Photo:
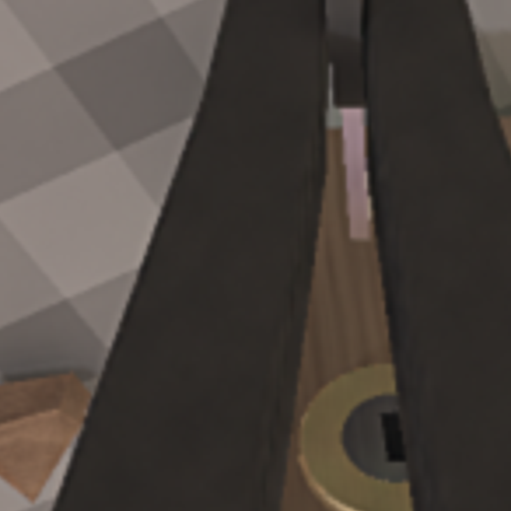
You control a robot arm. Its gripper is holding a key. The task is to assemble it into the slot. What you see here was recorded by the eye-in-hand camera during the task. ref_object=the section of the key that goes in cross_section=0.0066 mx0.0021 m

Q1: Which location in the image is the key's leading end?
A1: [360, 233]
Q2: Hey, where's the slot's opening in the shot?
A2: [394, 436]
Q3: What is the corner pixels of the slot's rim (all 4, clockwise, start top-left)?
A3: [380, 413], [401, 411], [409, 461], [387, 462]
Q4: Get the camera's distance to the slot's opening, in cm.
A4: 16.6 cm
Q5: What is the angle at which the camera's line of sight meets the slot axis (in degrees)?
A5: 39 degrees
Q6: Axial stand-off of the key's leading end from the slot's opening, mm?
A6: 24 mm
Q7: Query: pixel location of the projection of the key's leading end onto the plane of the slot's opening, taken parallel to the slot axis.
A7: [359, 379]
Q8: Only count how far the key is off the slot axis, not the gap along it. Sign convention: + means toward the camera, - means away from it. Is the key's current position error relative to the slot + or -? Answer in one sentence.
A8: The error is -.
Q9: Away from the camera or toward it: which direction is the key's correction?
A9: Toward the camera.
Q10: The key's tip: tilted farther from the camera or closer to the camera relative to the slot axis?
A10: farther
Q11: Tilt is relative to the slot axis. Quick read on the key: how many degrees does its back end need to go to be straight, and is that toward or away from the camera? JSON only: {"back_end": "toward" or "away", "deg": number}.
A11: {"back_end": "away", "deg": 6}
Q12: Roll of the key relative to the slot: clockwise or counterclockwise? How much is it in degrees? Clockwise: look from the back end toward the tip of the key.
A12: clockwise, 6 degrees
